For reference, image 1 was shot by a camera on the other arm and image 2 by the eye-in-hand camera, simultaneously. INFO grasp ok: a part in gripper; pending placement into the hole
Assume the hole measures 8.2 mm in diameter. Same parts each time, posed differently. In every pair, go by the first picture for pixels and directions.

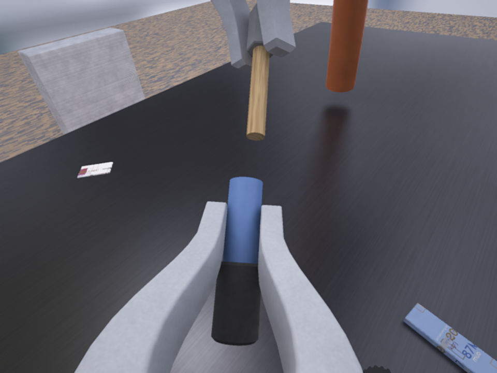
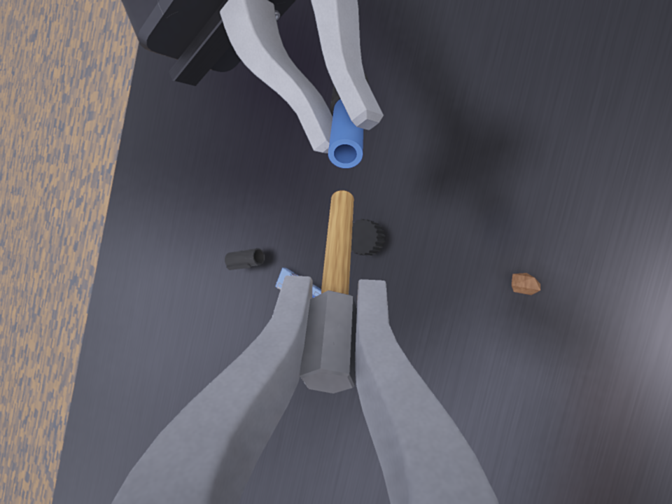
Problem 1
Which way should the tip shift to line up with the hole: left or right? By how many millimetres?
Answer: Left, 2 mm
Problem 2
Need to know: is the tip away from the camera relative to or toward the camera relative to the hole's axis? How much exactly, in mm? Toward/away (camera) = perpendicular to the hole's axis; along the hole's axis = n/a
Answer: Away, 3 mm
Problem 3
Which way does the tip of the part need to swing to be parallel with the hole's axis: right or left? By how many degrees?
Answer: 0.0 degrees
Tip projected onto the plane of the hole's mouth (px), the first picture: (252, 184)

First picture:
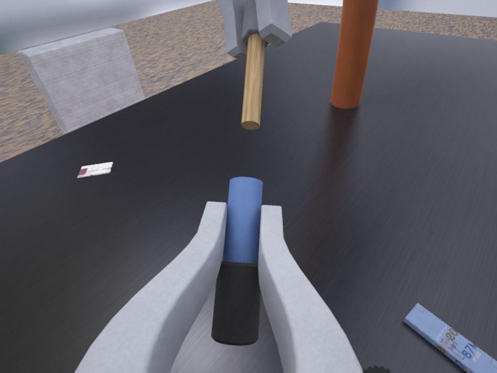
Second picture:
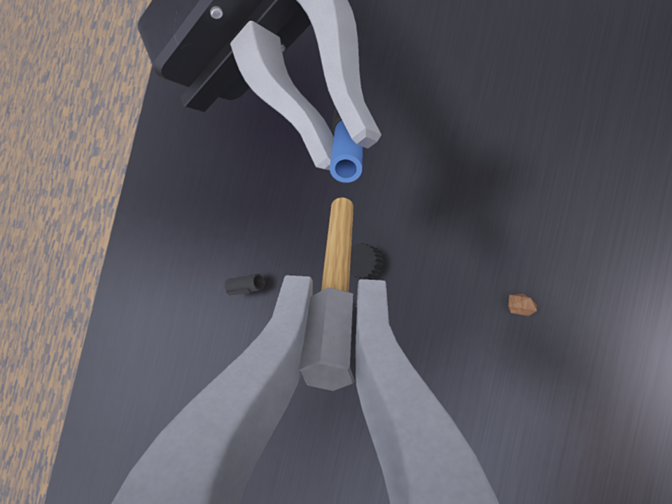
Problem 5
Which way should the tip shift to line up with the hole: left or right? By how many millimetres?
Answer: 0 mm
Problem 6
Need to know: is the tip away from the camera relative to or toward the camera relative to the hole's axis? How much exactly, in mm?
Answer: 0 mm
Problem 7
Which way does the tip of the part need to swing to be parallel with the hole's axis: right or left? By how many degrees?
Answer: 0.0 degrees
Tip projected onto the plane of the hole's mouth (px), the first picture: (246, 182)

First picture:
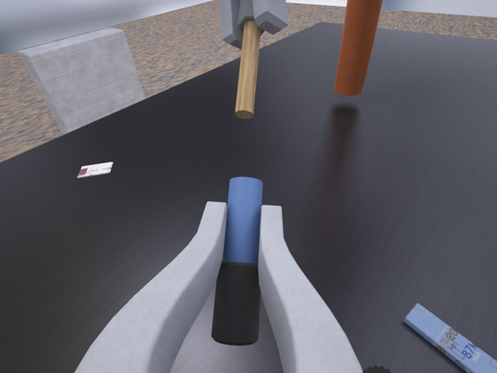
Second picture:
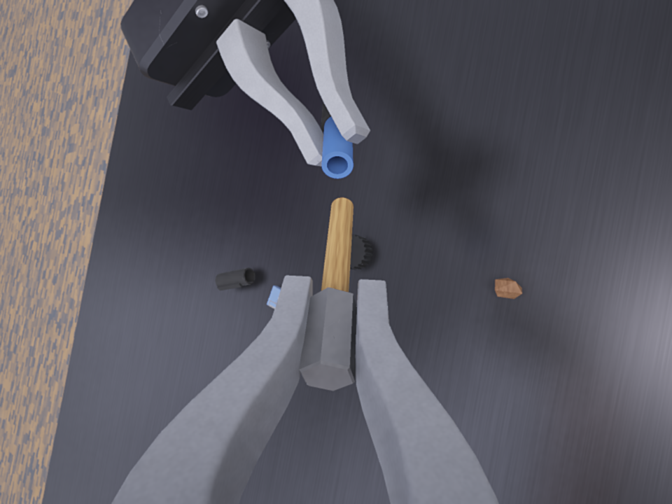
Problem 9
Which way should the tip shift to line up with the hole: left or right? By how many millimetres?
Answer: Right, 3 mm
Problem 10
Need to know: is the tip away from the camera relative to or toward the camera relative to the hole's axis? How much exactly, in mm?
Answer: 0 mm
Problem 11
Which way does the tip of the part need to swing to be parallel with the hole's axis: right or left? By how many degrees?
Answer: Right, 1.0 degrees
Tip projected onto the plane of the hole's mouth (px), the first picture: (238, 181)

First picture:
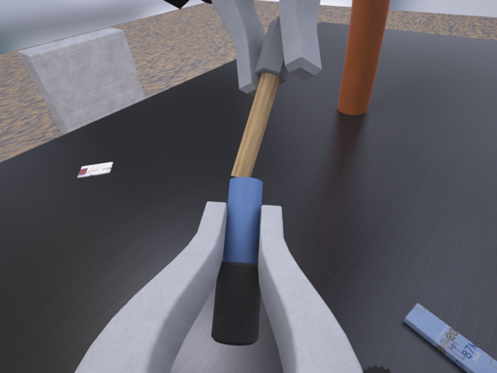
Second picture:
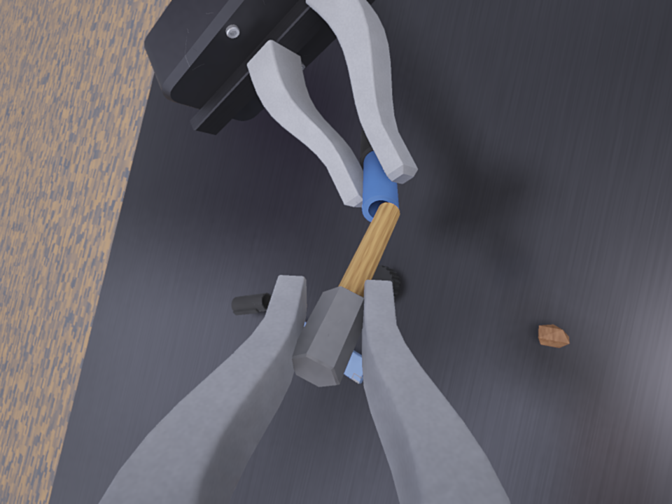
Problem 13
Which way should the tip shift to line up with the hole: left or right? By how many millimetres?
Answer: Right, 2 mm
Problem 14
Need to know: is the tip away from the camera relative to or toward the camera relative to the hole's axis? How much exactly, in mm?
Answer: Away, 1 mm
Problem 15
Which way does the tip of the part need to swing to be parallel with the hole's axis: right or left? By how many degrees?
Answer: Right, 12.4 degrees
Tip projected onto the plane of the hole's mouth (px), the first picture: (239, 182)

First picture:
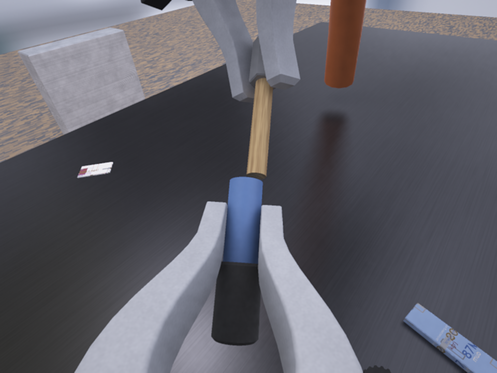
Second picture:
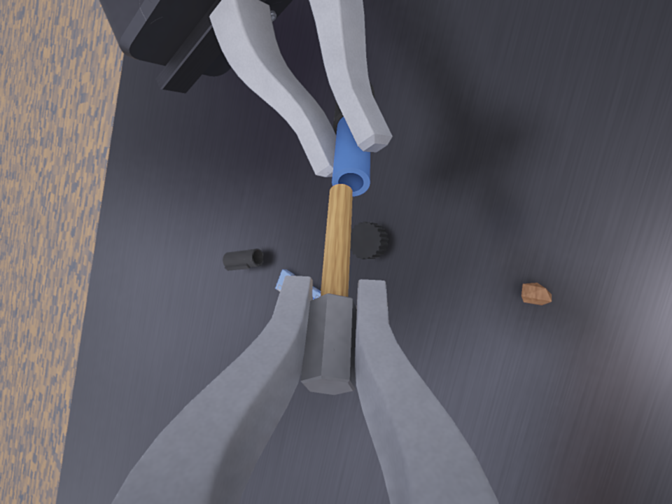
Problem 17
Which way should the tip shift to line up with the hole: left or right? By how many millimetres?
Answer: Left, 4 mm
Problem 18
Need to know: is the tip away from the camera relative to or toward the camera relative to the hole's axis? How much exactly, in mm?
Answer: Toward, 1 mm
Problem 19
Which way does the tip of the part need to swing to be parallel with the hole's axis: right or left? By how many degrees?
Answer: Right, 1.3 degrees
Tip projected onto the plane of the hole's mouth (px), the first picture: (255, 182)
